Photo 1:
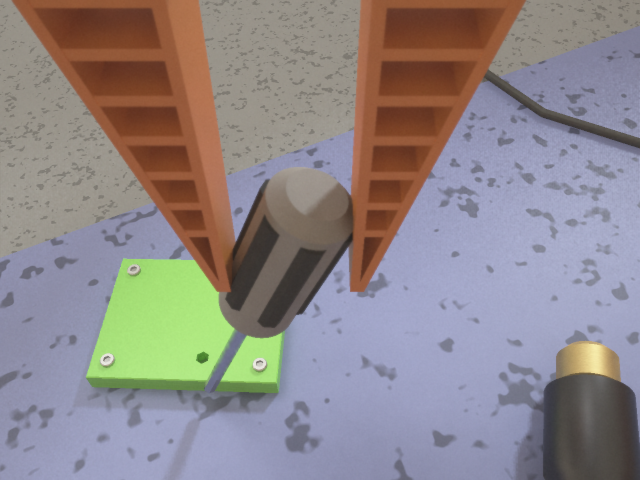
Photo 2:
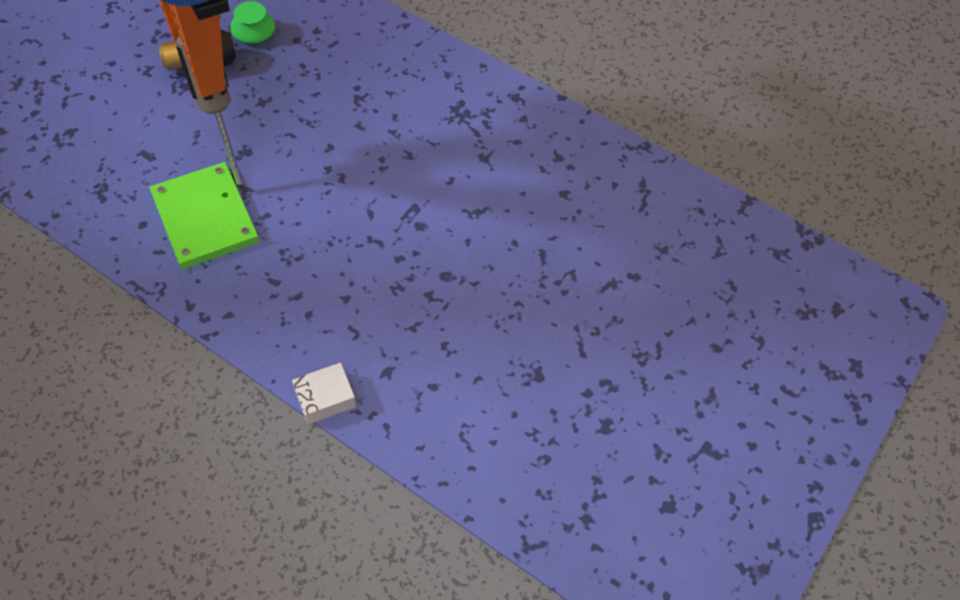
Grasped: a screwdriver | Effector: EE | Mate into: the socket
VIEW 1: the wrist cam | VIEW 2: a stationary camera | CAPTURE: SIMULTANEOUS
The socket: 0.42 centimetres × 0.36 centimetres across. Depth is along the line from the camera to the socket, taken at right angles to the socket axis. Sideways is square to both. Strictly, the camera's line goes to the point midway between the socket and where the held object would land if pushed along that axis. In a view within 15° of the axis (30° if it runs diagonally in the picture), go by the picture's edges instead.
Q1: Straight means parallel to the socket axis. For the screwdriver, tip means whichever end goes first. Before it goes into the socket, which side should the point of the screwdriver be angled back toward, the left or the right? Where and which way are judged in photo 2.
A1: It should be angled back toward the left.

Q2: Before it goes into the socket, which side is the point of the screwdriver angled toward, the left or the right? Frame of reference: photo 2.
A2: It's angled toward the right.

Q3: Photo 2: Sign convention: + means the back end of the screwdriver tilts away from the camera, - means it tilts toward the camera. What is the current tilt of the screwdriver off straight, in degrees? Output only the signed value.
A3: +23

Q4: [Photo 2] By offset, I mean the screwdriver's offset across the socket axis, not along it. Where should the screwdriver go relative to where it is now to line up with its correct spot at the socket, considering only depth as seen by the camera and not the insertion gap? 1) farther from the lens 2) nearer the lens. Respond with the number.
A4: 2

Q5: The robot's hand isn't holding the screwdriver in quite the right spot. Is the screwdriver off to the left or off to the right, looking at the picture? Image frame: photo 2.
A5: It's off to the right.
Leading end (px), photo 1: (209, 388)
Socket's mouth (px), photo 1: (202, 357)
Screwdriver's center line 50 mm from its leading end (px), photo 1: (256, 303)
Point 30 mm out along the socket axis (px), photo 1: (181, 302)
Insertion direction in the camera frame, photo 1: [0.04, 0.63, 0.77]
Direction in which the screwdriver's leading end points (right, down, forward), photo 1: [-0.35, 0.57, 0.75]
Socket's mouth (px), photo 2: (225, 195)
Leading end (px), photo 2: (239, 183)
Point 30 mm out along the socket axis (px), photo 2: (214, 161)
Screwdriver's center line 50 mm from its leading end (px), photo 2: (214, 104)
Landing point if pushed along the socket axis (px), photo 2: (240, 184)
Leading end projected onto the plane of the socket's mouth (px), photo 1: (209, 389)
